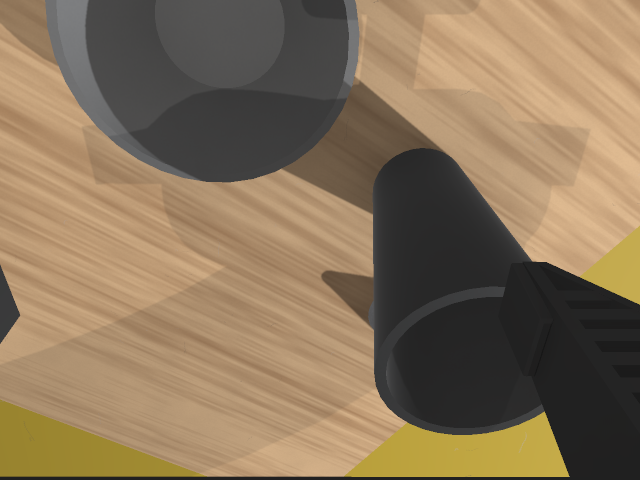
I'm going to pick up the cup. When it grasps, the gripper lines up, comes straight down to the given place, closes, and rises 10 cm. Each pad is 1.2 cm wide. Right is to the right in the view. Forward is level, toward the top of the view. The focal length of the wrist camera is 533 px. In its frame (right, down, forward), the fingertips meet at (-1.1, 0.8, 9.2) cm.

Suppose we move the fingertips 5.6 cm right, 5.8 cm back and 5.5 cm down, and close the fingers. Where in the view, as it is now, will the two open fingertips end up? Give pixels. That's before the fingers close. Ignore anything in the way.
(328, 323) and (593, 324)

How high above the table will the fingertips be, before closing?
9.6 cm

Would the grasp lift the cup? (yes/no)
yes

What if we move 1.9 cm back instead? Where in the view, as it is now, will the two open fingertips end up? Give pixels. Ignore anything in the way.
(40, 365) and (482, 366)

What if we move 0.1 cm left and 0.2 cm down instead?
(14, 280) and (497, 281)
